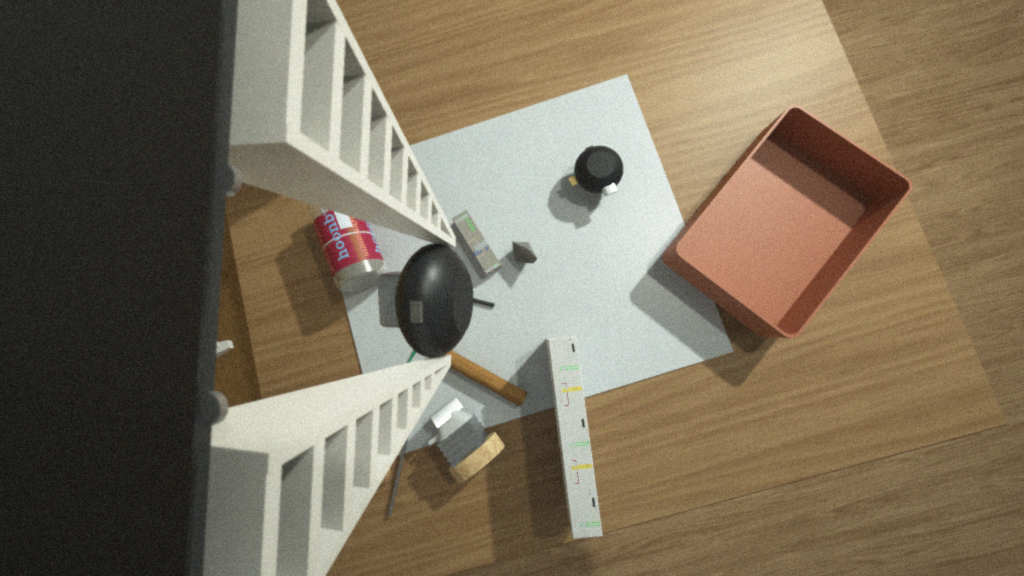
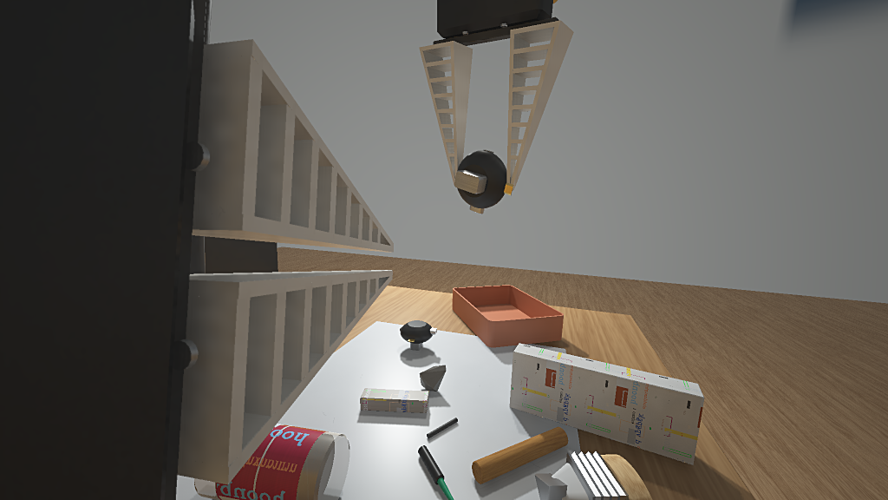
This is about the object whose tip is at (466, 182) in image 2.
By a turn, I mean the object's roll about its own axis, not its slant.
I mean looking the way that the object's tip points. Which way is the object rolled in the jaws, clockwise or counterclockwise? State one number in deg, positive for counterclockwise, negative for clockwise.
11.0
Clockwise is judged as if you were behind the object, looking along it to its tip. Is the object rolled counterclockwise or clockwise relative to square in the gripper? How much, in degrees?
Counterclockwise, 11.0°
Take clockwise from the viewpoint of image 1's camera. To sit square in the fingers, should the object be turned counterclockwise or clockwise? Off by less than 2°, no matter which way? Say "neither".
Clockwise
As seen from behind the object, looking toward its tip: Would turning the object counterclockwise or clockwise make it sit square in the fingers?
Clockwise
